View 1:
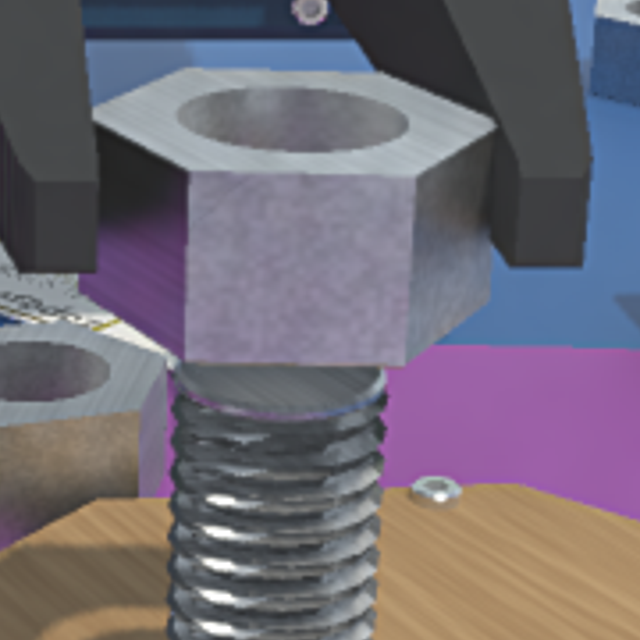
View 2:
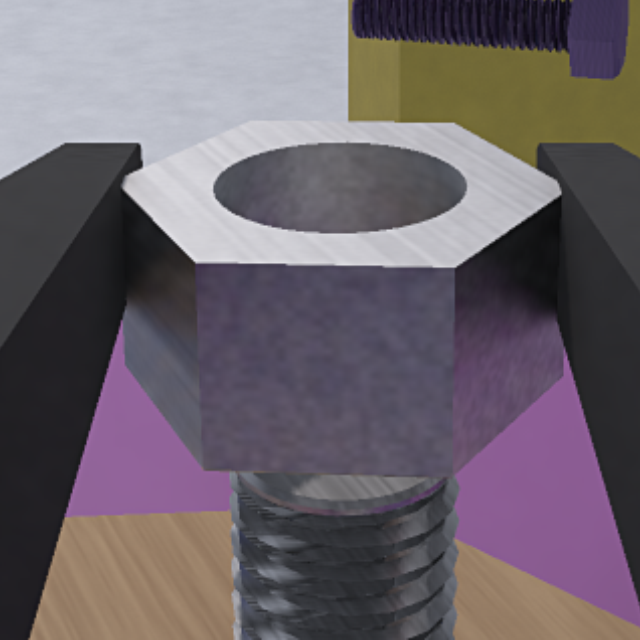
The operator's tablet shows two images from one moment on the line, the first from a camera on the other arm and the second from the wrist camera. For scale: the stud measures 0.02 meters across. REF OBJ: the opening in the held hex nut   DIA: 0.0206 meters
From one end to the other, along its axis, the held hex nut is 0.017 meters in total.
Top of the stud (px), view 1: (281, 366)
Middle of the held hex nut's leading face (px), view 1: (284, 299)
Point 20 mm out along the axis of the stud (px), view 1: (289, 156)
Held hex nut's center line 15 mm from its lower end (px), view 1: (291, 140)
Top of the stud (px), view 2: (343, 440)
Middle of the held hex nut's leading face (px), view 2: (341, 373)
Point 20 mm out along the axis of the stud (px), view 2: (342, 223)
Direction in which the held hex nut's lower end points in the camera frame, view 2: [0.01, 0.96, 0.28]
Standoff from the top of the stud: 6.4 mm
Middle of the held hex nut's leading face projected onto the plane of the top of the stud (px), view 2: (342, 441)
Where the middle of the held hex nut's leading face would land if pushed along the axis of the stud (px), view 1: (282, 366)

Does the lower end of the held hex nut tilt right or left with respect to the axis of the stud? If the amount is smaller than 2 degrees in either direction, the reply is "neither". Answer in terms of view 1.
neither

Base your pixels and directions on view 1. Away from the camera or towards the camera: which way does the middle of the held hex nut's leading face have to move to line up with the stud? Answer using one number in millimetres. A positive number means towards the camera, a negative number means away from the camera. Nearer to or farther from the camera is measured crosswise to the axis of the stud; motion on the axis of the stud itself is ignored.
+0.1

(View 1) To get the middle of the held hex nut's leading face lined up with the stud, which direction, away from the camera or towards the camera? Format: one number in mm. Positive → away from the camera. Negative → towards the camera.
-0.1
